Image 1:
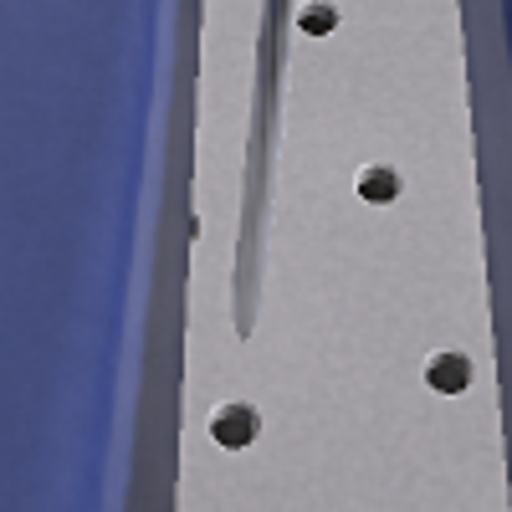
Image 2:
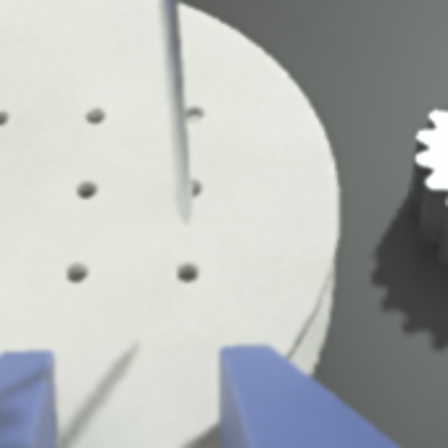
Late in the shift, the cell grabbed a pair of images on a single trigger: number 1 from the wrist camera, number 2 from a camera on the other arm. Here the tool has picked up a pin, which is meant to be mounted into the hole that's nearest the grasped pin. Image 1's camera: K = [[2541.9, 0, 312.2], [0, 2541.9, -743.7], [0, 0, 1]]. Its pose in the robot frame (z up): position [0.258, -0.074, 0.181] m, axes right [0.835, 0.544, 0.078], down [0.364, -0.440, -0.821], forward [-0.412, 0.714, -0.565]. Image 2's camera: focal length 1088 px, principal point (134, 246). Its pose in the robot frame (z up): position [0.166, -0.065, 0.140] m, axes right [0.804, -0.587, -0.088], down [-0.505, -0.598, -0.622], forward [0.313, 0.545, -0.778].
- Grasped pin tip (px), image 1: (243, 339)
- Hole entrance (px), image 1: (233, 423)
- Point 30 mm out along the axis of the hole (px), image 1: (265, 129)
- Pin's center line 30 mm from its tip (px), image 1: (277, 22)
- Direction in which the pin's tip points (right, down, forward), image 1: [-0.08, 0.82, 0.57]
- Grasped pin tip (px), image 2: (186, 224)
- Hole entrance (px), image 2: (187, 272)
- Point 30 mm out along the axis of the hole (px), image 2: (173, 106)
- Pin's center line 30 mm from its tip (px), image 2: (171, 37)
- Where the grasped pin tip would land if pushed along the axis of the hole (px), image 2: (190, 272)
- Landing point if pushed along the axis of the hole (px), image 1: (233, 429)

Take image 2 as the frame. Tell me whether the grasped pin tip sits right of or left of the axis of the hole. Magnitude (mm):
Right, 0.3 mm

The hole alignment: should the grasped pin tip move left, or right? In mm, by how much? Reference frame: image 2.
Left, 0.3 mm
